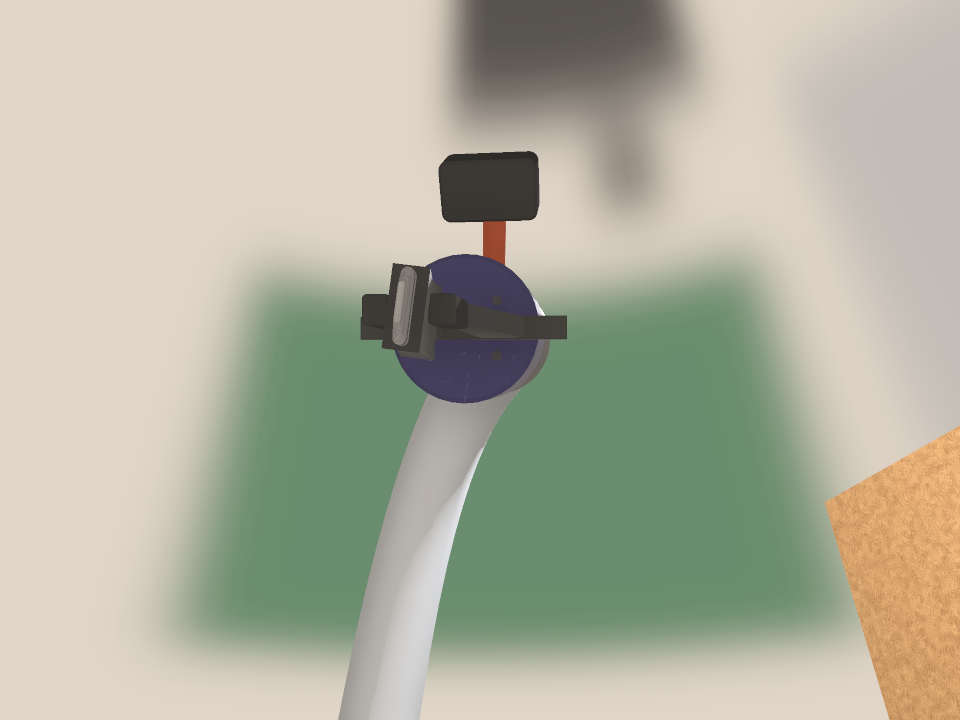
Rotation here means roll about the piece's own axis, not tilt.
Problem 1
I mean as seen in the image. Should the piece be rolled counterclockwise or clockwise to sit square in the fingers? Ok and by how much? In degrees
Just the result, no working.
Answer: Counterclockwise, 7°

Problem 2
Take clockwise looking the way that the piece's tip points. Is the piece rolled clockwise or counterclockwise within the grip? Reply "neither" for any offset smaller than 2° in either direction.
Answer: Counterclockwise

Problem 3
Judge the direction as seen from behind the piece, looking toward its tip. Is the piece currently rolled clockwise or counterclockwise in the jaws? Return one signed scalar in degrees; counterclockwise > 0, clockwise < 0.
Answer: 7

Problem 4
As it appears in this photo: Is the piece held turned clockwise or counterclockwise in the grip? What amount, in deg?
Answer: Clockwise, 7°
